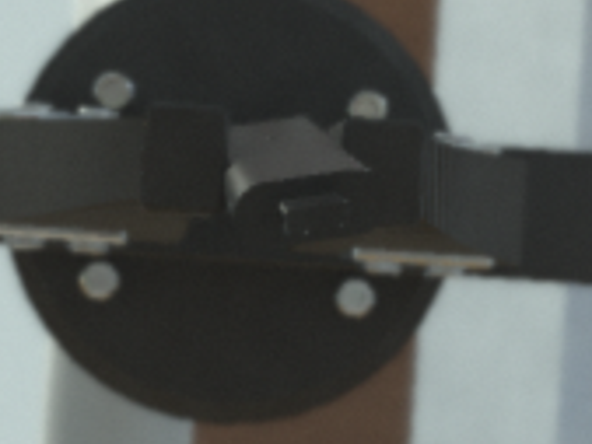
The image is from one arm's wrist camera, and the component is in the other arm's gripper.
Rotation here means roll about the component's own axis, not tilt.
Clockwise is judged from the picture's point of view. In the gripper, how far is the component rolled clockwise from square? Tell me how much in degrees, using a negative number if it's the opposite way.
-13
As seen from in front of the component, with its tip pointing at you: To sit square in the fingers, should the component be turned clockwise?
yes
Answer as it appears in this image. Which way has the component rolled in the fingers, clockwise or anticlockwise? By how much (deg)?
anticlockwise, 13°
